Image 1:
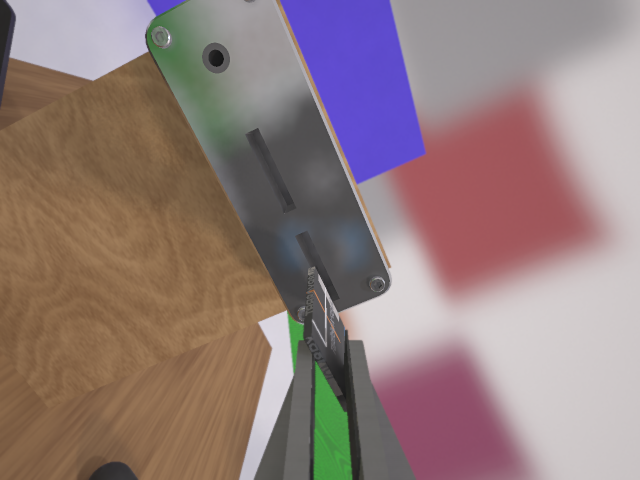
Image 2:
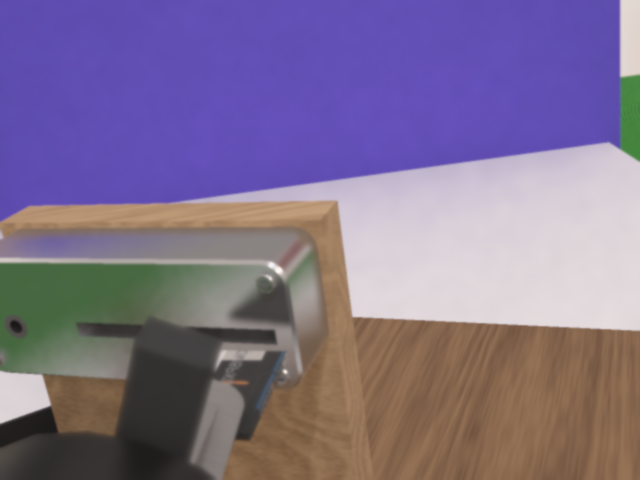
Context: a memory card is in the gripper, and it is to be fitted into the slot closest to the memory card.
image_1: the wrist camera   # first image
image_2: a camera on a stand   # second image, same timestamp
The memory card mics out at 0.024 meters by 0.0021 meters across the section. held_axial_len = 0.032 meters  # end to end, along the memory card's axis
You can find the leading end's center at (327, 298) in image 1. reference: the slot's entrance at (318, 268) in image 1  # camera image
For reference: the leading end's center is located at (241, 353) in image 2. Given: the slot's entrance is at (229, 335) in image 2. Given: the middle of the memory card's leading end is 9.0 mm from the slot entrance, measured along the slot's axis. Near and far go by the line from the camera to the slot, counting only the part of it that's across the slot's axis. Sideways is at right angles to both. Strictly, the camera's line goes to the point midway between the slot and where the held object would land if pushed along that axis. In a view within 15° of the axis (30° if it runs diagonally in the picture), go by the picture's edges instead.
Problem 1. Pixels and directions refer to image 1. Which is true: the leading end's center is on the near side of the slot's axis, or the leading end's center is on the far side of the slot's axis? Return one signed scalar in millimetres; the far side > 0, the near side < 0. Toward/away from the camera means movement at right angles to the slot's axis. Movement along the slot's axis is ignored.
7
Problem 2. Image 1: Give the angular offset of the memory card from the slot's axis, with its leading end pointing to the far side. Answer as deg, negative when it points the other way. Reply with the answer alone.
-6.1
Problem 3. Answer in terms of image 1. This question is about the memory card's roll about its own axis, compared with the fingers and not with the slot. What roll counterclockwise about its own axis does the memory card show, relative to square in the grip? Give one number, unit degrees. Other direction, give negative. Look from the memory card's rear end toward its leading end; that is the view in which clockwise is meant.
23.4
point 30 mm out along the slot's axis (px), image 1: (317, 313)
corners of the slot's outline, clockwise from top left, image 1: (294, 235), (307, 230), (339, 298), (328, 303)
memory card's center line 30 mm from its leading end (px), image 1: (328, 369)
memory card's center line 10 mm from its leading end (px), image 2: (228, 376)
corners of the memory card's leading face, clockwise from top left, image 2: (195, 349), (286, 350), (288, 357), (197, 357)
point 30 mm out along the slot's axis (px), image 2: (176, 397)
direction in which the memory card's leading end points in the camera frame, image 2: [0.21, -0.42, 0.88]
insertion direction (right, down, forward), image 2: [0.31, -0.38, 0.87]
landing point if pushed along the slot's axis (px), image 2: (255, 336)
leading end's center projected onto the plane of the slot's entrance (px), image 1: (326, 286)
